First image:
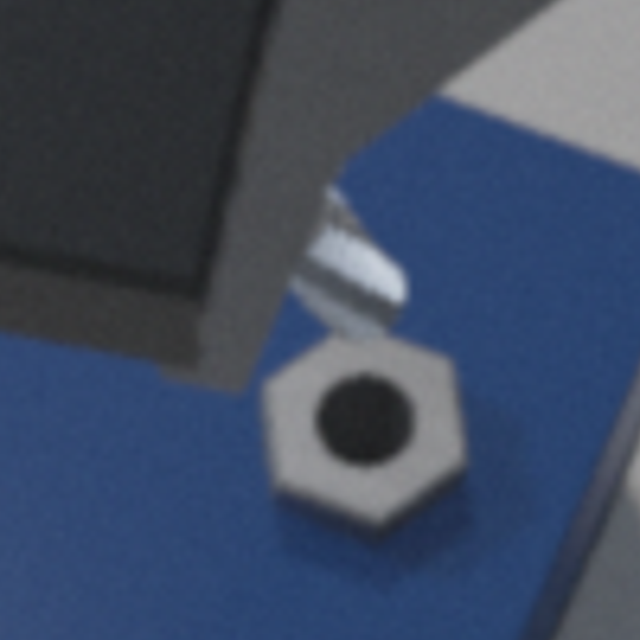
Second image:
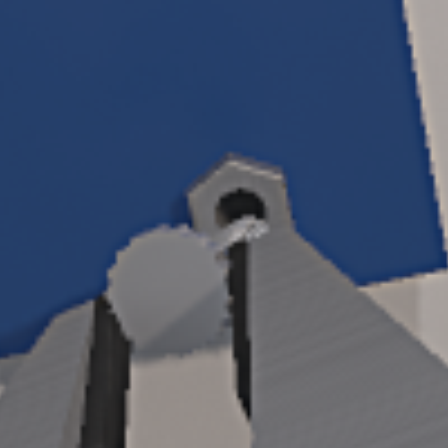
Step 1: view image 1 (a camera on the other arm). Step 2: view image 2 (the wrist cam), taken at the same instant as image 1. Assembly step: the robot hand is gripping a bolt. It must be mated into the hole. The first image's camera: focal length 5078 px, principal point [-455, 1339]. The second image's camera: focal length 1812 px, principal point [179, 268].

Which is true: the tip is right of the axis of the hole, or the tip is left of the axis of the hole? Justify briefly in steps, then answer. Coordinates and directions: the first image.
Tip at [363, 300], hole at [365, 420]
Gap along the axis ≈ 13.5 mm
Pushed straight in, it lands at [345, 396]
Its miss has a component of 24.0 px left
Scale that way ≈ 17.06 px/mm
Offset = 24.0 / 17.06 = 1.4 mm
Answer: left
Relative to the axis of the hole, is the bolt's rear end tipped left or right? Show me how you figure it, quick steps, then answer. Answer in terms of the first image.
Tip at [363, 300]
10 mm back along its center line: [320, 250]
If it were straight, that would be at [376, 224]
The difference has a component of 50.7 px left
At about 18.42 px/mm, that's 50.7 / 18.42 = 2.8 mm
Its rear end leans asin(2.8 / 10) = 16° that way, so its tip points right
Answer: left
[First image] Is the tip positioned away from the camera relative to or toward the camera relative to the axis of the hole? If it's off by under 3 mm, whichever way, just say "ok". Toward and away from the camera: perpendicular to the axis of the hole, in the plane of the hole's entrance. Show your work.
The first image: tip at [363, 300], hole at [365, 420]
The second image: tip at [250, 238], hole at [240, 214]
Let g be the gap along the axis, d the offset away from the first image's camera, and s the offset to the right in the first image
s ≈ -1.4 mm
In the first image it looks 6.5 mm out along the axis: 0.39 g + 0.92 d + 0.01 s = 6.5
In the second image it looks 2.8 mm out along the axis: 0.33 g - 0.31 d + 0.89 s = 2.8
Solving: g = 13.5 mm, d = 1.3 mm
Answer: ok
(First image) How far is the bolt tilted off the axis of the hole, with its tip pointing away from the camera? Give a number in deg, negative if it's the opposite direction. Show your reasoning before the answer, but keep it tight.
Tip at [363, 300]
10 mm back along its center line: [320, 250]
If it were straight, that would be at [376, 224]
The difference has a component of 30.0 px toward the camera
At about 17.04 px/mm, that's 30.0 / 17.04 = 1.8 mm
Its rear end leans asin(1.8 / 10) = 10° that way, so its tip points away from the camera
Answer: +10
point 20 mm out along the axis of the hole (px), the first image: [393, 277]
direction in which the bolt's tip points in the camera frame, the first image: [0.38, 0.09, 0.92]
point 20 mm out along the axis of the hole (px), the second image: [246, 276]
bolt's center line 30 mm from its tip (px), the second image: [173, 290]
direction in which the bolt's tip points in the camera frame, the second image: [0.28, -0.17, 0.95]
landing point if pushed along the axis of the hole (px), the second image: [246, 199]
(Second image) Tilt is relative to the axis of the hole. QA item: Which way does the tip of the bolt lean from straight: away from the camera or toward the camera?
The tip leans 12° away from the camera.
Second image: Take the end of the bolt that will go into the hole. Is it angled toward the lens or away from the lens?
Away from the lens
